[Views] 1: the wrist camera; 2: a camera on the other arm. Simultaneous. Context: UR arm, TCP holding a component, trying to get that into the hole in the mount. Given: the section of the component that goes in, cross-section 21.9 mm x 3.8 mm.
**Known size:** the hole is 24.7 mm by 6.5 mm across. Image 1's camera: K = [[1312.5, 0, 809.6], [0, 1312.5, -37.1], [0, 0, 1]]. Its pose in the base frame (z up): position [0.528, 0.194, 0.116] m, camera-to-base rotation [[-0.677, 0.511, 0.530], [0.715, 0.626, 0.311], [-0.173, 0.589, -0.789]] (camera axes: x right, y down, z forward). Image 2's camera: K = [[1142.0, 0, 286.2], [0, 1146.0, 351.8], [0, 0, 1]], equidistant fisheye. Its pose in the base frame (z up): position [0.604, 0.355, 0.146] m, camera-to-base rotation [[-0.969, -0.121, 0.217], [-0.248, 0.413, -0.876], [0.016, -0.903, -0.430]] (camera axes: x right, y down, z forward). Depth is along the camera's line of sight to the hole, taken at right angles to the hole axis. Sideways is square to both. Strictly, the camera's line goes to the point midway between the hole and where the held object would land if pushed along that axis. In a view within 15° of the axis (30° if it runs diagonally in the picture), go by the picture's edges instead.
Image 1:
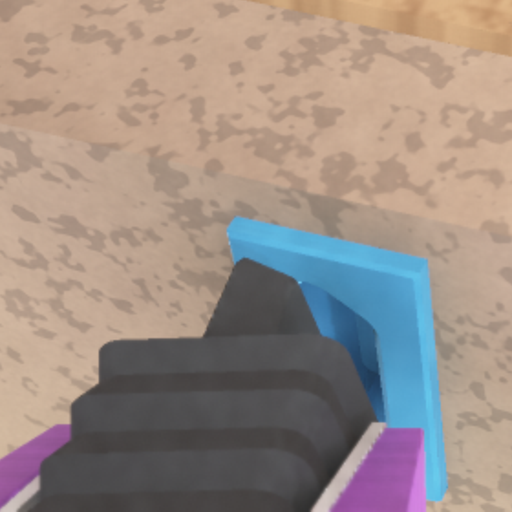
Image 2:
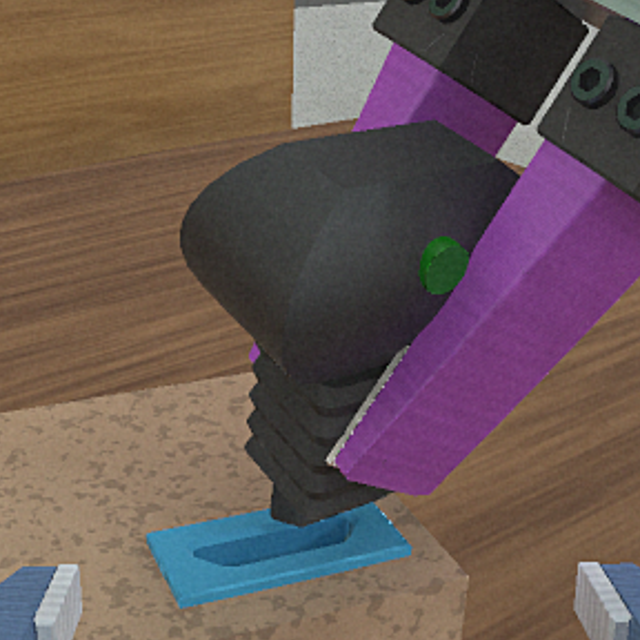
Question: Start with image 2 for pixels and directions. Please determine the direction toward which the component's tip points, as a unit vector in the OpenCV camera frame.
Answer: [-0.09, 0.82, 0.56]

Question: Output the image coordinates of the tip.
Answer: [338, 504]

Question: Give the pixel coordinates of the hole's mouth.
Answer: [278, 538]

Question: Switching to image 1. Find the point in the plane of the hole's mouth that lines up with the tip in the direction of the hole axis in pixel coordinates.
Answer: [319, 309]

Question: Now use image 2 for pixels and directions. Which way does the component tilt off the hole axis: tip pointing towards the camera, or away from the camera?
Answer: Away

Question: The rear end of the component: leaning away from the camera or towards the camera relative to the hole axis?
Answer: Towards

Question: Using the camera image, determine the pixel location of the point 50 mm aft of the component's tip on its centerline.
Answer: [386, 196]

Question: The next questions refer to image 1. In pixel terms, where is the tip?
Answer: [301, 339]

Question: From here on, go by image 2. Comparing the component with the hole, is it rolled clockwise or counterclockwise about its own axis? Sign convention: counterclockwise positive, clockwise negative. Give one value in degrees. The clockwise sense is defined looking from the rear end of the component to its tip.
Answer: 10

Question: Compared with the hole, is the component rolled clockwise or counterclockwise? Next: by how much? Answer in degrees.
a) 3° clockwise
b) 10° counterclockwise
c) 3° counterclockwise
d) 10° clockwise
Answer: b

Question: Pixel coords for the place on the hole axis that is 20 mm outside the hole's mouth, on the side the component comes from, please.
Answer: [279, 417]

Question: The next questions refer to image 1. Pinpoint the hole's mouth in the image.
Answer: [341, 380]

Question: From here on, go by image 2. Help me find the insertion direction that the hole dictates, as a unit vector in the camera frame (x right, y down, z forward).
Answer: [-0.02, 0.90, 0.43]

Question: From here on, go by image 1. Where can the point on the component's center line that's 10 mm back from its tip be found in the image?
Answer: [261, 446]

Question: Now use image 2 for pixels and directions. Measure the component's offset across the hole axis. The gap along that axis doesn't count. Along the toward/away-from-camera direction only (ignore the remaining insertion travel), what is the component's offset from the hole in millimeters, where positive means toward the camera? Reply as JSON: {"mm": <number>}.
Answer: {"mm": -4.9}

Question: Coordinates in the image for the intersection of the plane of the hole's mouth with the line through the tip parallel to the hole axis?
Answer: [338, 521]
